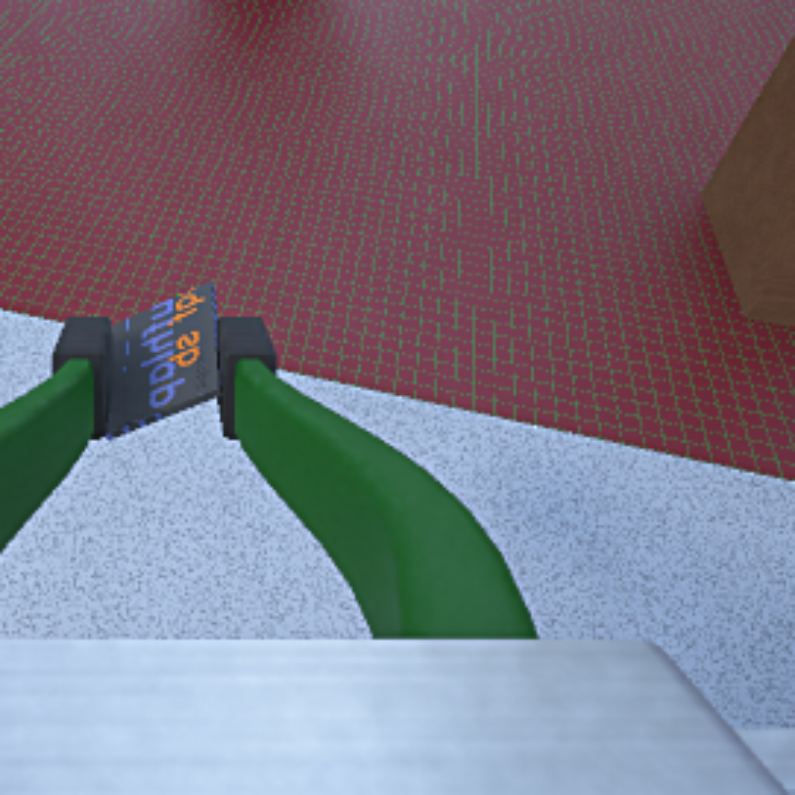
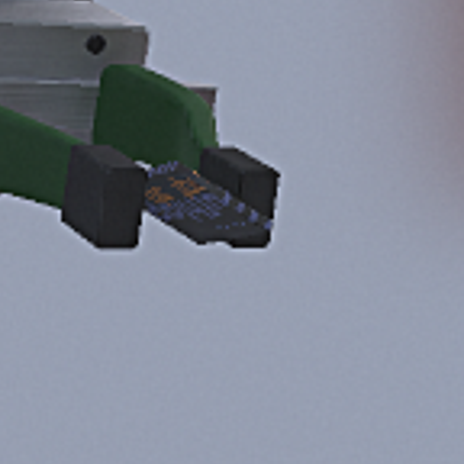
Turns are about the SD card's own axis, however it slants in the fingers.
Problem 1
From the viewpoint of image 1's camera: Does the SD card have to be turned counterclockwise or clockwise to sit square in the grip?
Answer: clockwise

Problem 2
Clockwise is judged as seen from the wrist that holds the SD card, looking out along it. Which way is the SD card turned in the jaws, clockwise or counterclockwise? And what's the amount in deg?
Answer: counterclockwise, 30°

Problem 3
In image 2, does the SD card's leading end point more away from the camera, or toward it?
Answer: toward

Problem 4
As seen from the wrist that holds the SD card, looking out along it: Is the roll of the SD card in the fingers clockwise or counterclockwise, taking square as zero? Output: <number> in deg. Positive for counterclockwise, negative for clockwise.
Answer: 30

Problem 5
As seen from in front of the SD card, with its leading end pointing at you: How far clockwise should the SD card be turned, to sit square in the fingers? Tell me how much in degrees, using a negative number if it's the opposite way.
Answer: -30
